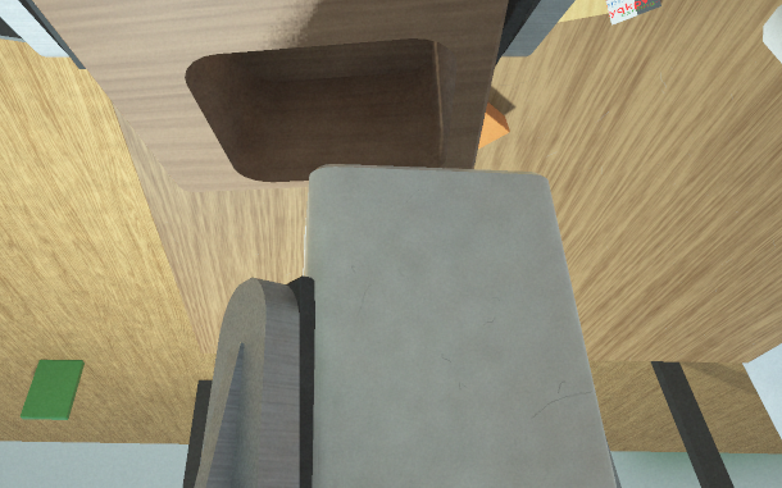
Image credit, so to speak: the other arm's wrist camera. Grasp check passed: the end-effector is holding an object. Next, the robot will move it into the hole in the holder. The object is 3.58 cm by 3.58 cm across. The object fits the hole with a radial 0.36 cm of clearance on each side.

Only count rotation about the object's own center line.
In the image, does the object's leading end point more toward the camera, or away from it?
away

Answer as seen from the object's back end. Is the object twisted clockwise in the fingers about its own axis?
no

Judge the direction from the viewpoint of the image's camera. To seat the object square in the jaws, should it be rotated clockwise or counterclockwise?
clockwise
